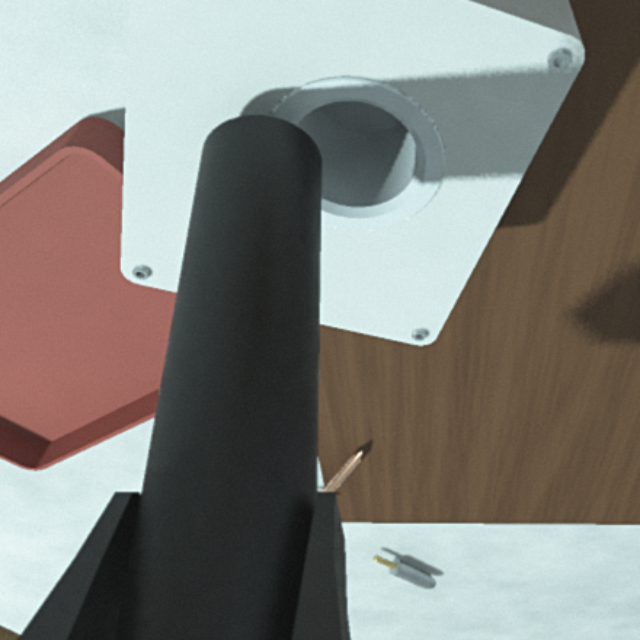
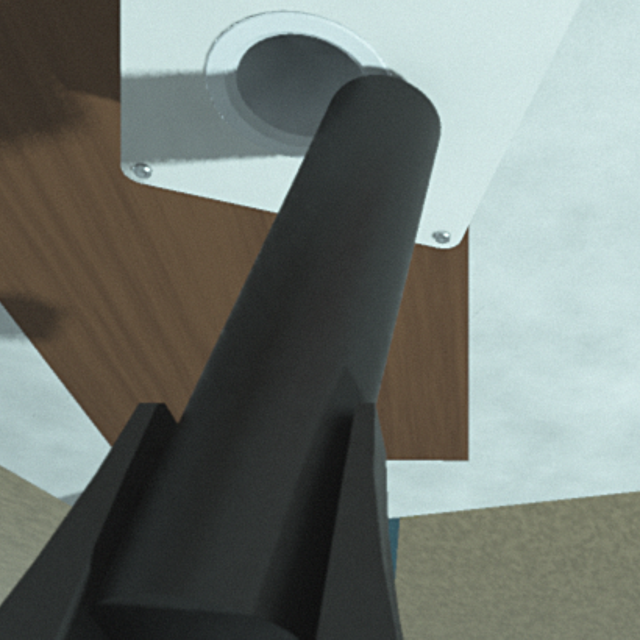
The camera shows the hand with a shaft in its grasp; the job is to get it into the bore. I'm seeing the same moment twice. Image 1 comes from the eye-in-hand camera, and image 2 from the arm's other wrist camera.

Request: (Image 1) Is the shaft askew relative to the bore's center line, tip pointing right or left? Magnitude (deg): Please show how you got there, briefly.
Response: Tip at [263, 161]
50 mm back along its center line: [245, 349]
If it were straight, that would be at [211, 330]
The difference has a component of 36.2 px right
At about 5.85 px/mm, that's 36.2 / 5.85 = 6.2 mm
Its tail end leans asin(6.2 / 50) = 7° that way, so its tip points left
Final answer: Left, 7°
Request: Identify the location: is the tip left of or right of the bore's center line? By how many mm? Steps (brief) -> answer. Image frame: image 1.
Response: Tip at [263, 161], bore at [353, 162]
Gap along the axis ≈ 5.8 mm
Pushed straight in, it lands at [267, 147]
Its miss has a component of 86.9 px left
Scale that way ≈ 4.38 px/mm
Offset = 86.9 / 4.38 = 19.8 mm
Final answer: Left, 19.8 mm
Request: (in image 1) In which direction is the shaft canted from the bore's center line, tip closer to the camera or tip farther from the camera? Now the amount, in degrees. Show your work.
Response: Tip at [263, 161]
50 mm back along its center line: [245, 349]
If it were straight, that would be at [211, 330]
The difference has a component of 14.6 px farther from the camera
At about 3.51 px/mm, that's 14.6 / 3.51 = 4.2 mm
Its tail end leans asin(4.2 / 50) = 5° that way, so its tip points closer to the camera
Final answer: Closer, 5°
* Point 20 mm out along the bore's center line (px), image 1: [345, 217]
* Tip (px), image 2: [384, 124]
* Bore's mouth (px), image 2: [301, 93]
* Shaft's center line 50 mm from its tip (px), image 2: [328, 283]
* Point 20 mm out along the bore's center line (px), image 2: [284, 153]
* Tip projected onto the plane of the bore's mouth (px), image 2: [387, 108]
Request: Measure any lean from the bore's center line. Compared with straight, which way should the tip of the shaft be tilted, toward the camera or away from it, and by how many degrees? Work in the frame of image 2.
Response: Toward the camera, 5°
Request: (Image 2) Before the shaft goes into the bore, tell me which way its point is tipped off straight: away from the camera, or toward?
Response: Away
